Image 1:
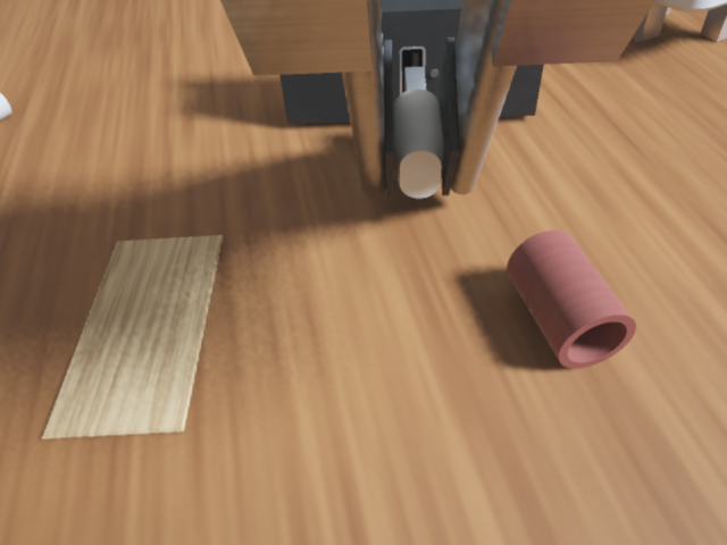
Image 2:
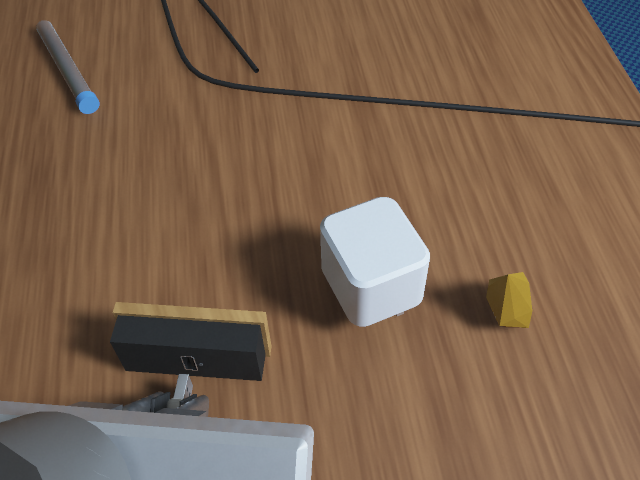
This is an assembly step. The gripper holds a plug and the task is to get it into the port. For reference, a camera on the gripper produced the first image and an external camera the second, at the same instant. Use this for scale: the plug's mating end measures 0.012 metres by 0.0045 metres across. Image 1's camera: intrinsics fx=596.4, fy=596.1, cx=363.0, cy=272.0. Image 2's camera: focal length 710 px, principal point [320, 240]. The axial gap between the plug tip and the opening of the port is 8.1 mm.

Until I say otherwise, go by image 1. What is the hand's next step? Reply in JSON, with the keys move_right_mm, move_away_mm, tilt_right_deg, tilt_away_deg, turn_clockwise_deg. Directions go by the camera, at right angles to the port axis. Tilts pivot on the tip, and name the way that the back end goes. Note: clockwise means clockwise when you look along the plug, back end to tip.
{"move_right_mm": -0.1, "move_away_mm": -0.1, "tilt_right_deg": 0, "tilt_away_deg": 0, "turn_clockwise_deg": 0}

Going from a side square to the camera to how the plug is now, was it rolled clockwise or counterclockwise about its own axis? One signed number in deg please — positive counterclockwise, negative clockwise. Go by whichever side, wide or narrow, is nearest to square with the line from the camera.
-4
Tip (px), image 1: [414, 90]
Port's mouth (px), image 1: [412, 73]
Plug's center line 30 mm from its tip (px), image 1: [419, 165]
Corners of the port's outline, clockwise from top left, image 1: [401, 49], [423, 48], [422, 96], [402, 97]
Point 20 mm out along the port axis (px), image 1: [415, 116]
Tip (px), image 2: [186, 379]
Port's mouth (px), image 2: [189, 363]
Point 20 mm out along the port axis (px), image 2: [180, 404]
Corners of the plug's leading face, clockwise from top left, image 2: [178, 373], [188, 374], [193, 385], [183, 385]
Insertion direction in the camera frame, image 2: [0.09, -0.80, 0.59]
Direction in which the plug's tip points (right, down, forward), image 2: [0.09, -0.80, 0.59]
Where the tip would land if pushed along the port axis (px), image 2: [189, 363]
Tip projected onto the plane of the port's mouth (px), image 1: [412, 73]
